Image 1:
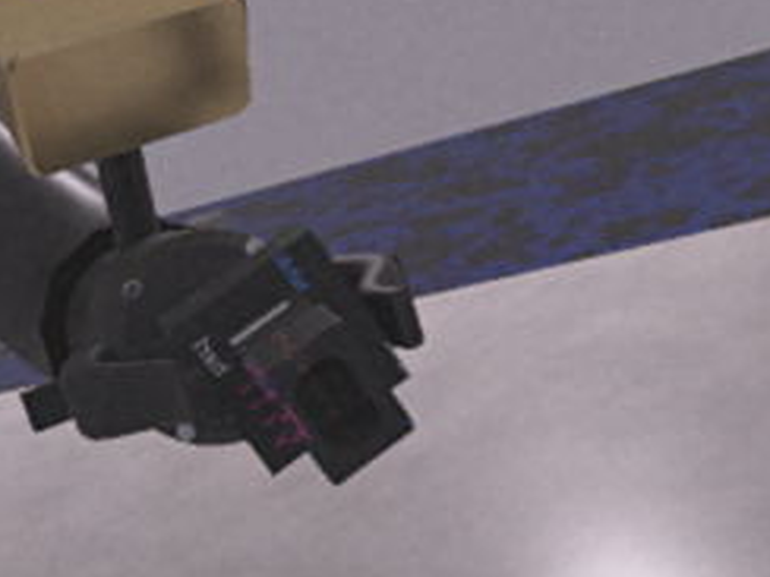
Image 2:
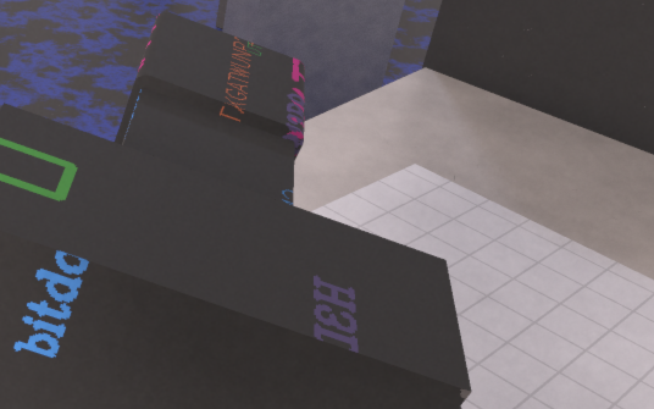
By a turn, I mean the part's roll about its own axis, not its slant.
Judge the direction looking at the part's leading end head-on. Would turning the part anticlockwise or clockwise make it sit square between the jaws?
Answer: clockwise

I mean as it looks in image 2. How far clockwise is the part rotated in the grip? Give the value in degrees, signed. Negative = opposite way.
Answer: 17

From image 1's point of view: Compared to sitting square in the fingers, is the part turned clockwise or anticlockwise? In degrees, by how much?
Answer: 17° anticlockwise
